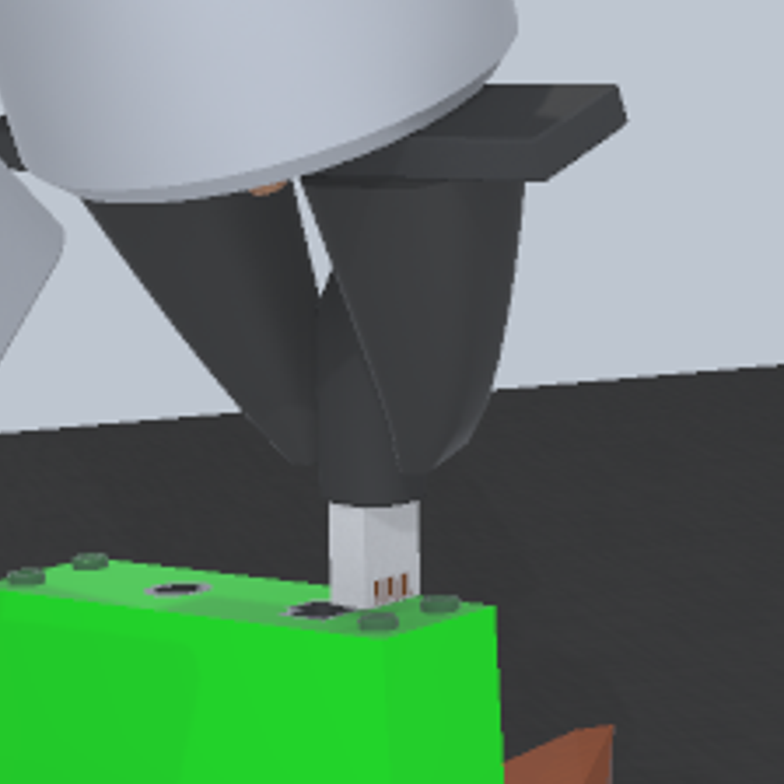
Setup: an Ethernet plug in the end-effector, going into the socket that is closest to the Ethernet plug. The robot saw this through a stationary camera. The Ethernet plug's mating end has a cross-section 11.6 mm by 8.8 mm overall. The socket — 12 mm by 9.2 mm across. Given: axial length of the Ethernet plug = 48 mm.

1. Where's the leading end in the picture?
[375, 600]

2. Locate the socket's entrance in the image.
[333, 608]

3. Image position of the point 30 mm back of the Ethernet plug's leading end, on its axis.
[371, 392]

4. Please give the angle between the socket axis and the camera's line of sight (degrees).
78°

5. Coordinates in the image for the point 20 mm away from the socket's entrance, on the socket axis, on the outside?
[324, 471]

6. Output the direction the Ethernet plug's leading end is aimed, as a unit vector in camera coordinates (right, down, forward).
[0.00, 0.97, 0.23]

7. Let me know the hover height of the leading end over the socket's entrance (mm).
1.9 mm

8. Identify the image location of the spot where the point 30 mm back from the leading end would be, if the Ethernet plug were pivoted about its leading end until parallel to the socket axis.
[362, 391]

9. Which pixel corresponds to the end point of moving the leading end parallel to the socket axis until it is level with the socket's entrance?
[376, 613]

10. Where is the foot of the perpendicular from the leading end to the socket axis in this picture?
[332, 595]

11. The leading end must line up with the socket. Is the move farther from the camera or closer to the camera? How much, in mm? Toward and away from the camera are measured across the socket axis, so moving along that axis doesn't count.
Can't tell exactly from this view: probably between 2.0 mm farther and 13.0 mm farther. I'd look again from closer, or from another side.

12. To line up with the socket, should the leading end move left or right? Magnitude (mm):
left, 6.1 mm

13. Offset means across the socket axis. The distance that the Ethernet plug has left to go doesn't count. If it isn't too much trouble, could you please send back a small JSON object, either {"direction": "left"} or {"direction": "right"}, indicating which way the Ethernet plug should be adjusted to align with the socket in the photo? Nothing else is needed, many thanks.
{"direction": "left"}

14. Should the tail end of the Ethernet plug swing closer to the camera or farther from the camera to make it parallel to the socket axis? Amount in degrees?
farther, 2°

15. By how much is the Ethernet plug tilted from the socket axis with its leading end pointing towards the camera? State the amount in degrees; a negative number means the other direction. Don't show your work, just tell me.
-2

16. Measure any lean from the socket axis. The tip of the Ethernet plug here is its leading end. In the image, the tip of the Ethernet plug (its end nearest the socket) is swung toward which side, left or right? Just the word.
left

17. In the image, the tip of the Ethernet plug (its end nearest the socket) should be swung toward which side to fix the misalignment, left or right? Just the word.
right
